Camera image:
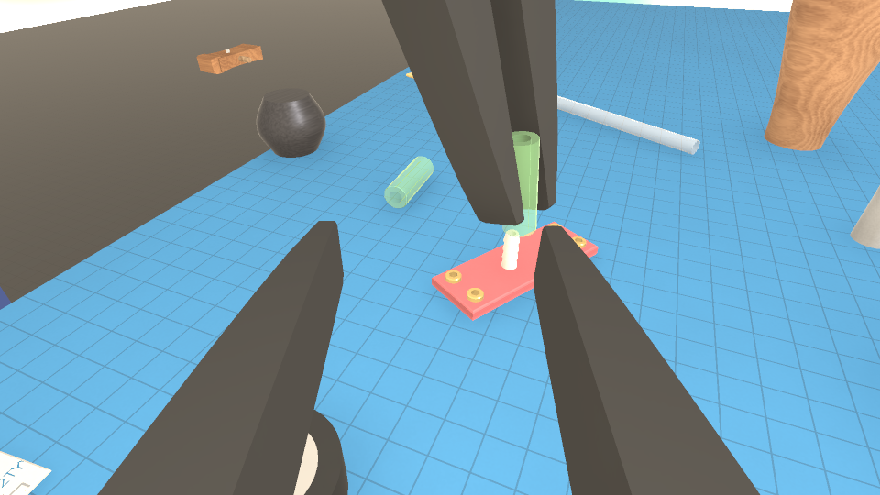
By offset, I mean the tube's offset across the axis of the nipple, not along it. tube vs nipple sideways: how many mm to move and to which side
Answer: 2.2 mm, left
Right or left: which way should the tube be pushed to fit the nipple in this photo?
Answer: It should be pushed to the left.
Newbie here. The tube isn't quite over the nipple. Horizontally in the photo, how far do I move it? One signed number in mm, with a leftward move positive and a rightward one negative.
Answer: +2.2 mm
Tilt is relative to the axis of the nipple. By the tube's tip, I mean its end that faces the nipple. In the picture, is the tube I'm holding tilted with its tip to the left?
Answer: No
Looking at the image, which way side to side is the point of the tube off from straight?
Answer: Right
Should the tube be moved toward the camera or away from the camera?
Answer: away from the camera
